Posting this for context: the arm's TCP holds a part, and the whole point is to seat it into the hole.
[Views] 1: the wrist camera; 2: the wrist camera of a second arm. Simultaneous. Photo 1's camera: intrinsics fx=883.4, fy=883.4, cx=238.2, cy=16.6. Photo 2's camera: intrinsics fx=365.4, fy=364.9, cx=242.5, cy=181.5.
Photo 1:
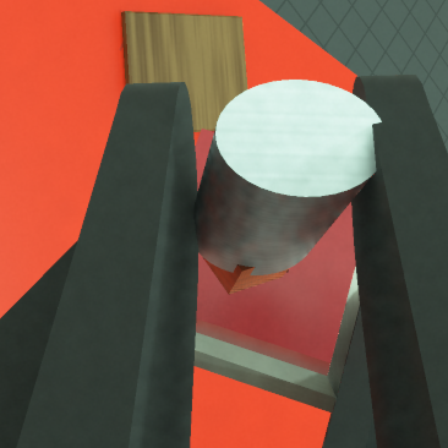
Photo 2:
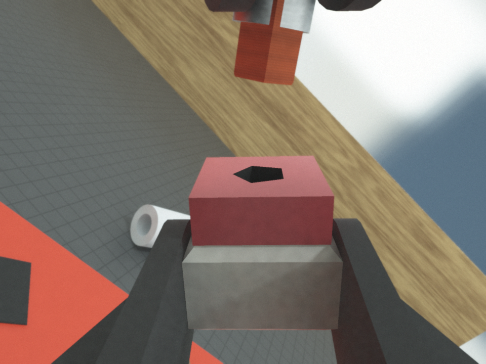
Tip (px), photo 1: (242, 248)
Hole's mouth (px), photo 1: (261, 237)
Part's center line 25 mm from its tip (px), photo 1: (291, 155)
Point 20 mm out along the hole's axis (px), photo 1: (255, 167)
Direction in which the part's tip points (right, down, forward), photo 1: [-0.12, 0.47, 0.88]
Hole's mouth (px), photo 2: (260, 173)
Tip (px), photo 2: (262, 80)
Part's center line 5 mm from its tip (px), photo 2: (269, 41)
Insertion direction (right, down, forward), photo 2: [0.03, 0.94, 0.35]
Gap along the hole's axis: 15.6 mm
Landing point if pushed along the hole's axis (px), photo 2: (263, 186)
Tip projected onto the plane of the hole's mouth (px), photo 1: (248, 292)

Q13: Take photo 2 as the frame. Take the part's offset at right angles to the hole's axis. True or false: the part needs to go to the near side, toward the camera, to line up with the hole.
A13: False

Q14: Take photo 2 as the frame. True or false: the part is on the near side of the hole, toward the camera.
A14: True

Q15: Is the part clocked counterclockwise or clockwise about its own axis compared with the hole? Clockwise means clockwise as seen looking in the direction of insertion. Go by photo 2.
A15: Counterclockwise

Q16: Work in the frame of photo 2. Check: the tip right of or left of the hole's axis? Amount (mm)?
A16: Right, 0.6 mm

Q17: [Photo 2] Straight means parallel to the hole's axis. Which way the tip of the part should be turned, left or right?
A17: It should be turned to the right.

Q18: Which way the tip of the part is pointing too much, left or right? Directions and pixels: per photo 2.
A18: It points too much to the left.

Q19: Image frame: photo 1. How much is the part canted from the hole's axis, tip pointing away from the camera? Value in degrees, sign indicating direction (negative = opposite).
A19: 4

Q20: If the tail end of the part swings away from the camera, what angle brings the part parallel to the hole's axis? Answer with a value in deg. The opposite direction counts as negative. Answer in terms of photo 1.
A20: 4
